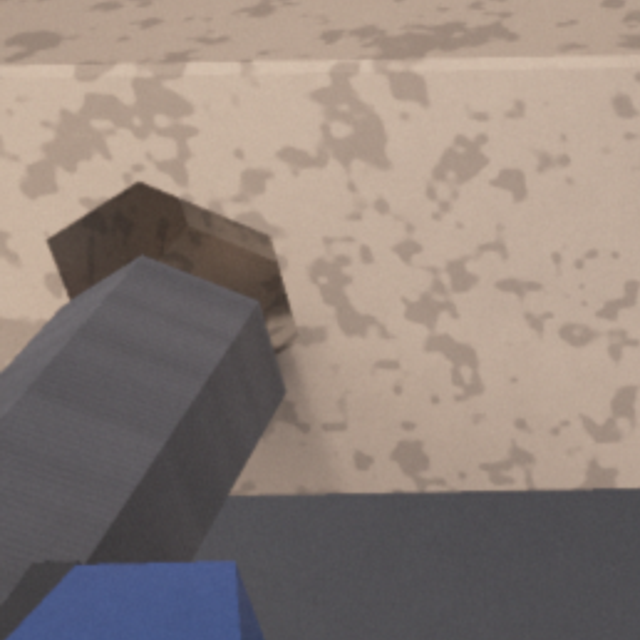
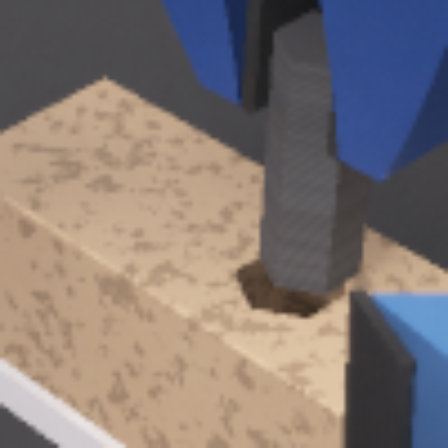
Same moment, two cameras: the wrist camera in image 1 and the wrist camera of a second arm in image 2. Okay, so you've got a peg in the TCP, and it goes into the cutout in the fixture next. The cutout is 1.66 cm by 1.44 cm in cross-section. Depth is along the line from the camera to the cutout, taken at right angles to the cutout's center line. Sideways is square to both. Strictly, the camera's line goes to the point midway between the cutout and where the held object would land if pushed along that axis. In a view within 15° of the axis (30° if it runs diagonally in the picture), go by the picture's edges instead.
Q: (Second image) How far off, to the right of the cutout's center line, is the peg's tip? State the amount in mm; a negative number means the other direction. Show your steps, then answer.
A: Tip at (309, 263), cutout at (290, 282)
Gap along the axis ≈ 1.7 mm
Pushed straight in, it lands at (308, 273)
Its miss has a component of 16.8 px to the right
Scale that way ≈ 7.08 px/mm
Offset = 16.8 / 7.08 = 2.4 mm
Answer: 2.4
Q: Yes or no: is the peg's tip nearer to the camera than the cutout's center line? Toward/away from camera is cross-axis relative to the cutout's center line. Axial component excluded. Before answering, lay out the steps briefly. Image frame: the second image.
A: The second image: tip at (309, 263), cutout at (290, 282)
The first image: tip at (176, 350), cutout at (176, 292)
Let g be the gap along the axis, d the offset away from the second image's camera, and s the offset to the right in the second image
s ≈ 2.4 mm
In the second image it looks 2.9 mm out along the axis: 0.79 g + 0.62 d = 2.9
In the first image it looks 2.2 mm across the axis (right is positive): 0.99 d - 0.13 s = 2.2
Solving: g = 1.7 mm, d = 2.5 mm
Answer: No
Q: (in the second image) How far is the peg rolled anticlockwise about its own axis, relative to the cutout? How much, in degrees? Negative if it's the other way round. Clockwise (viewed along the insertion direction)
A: 1
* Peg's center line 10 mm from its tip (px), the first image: (103, 451)
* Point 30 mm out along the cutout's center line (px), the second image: (305, 104)
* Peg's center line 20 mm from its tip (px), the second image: (319, 147)
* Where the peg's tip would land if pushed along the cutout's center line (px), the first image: (187, 335)
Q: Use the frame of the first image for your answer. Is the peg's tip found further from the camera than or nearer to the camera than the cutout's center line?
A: Further
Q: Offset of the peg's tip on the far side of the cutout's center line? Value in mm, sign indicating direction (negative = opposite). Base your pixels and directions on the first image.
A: 2.7
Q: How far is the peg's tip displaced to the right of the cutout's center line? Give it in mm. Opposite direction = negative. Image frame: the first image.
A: 2.2
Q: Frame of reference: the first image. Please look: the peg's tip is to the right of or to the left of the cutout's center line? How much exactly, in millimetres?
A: 2.2 mm right
